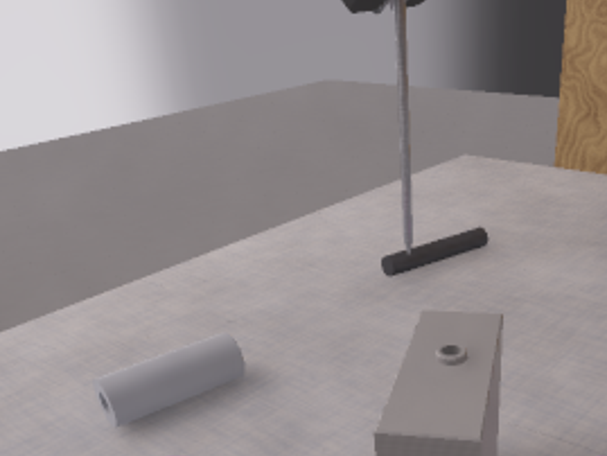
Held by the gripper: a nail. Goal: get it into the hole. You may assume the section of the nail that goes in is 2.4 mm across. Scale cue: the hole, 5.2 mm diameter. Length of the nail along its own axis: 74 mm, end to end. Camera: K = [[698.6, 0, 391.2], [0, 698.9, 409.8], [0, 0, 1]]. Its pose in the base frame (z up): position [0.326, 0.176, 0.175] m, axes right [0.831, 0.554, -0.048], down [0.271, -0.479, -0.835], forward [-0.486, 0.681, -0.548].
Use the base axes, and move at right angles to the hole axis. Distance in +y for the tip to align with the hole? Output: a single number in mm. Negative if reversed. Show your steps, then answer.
Move right ≈ 9.9 mm, along [0.85, 0.52, 0.00]
Move away from the camera ≈ -16.2 mm, along [-0.52, 0.85, 0.00]
y: 9.9 × 0.52 + -16.2 × 0.85 = -8.6 mm
Answer: -8.6
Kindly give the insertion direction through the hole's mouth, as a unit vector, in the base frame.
[0.00, 0.00, -1.00]
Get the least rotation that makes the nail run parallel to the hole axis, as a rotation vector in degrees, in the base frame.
[0, 0, 0]
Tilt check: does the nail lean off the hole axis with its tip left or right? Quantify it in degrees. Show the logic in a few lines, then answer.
Tip at (408, 254)
50 mm back along its center line: (400, 24)
If it were straight, that would be at (400, 24)
The difference has a component of 0.0 px right
At about 4.81 px/mm, that's 0.0 / 4.81 = 0.0 mm
Its top leans asin(0.0 / 50) = 0° that way
Answer: 0°
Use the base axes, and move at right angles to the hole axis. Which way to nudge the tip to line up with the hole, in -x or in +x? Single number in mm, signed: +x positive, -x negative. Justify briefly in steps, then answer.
Move right ≈ 9.9 mm, along [0.85, 0.52, 0.00]
Move away from the camera ≈ -16.2 mm, along [-0.52, 0.85, 0.00]
x: 9.9 × 0.85 + -16.2 × -0.52 = 16.8 mm
Answer: 16.8
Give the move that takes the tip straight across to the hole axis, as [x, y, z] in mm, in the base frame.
[16.9, -8.6, 0.0]
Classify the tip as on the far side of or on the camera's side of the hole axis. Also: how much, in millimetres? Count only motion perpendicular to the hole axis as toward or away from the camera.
Far side, 16.2 mm
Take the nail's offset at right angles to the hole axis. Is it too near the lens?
No
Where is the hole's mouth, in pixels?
(451, 350)
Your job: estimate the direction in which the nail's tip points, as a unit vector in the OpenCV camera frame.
[0.05, 0.84, 0.55]
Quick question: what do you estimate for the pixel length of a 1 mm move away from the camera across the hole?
2.0
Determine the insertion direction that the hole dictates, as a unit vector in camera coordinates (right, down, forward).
[0.05, 0.84, 0.55]
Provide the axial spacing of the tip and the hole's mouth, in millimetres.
18.3 mm
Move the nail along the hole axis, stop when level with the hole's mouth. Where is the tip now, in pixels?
(411, 321)
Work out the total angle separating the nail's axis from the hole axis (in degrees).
0°
